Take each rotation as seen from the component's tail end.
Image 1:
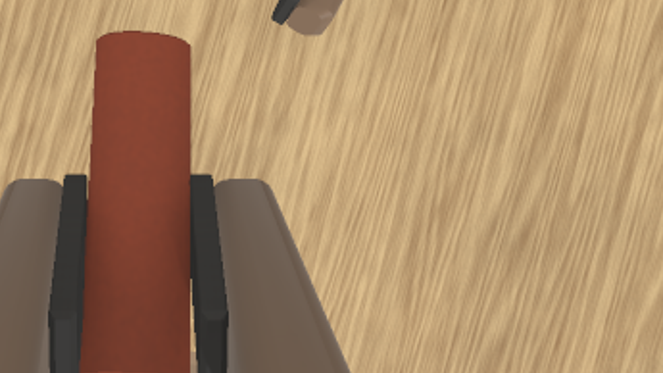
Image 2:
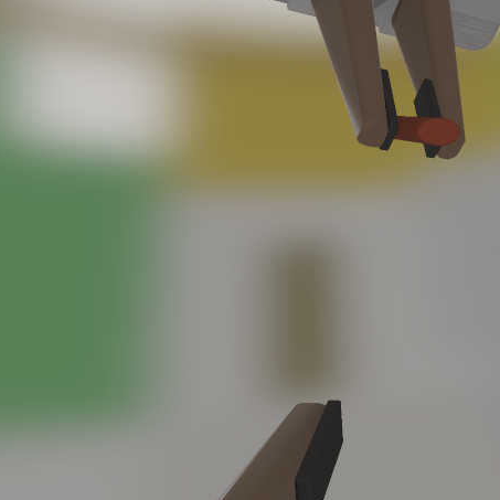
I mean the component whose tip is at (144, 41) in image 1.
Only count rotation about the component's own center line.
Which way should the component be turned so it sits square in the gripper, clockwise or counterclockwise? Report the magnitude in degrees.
9 deg counterclockwise
